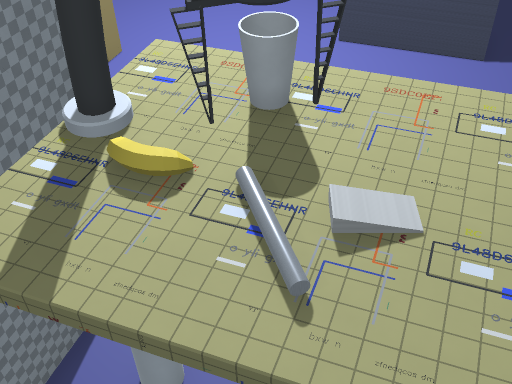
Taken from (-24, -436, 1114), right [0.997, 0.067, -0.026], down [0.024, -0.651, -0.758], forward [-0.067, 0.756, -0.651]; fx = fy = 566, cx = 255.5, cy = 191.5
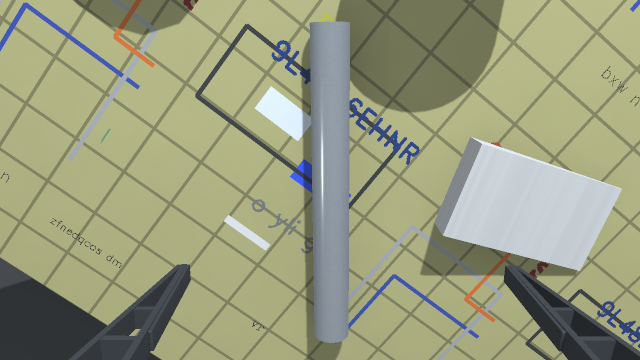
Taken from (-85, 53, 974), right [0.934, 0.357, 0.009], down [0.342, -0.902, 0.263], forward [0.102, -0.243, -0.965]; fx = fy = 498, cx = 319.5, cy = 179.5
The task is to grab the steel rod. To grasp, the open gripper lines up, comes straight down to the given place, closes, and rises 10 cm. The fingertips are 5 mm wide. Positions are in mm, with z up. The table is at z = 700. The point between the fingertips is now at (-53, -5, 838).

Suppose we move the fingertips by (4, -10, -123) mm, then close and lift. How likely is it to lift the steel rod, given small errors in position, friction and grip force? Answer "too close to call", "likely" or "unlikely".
too close to call

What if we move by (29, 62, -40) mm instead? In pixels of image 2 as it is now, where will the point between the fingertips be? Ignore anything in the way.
(483, 97)

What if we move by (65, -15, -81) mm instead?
(450, 268)
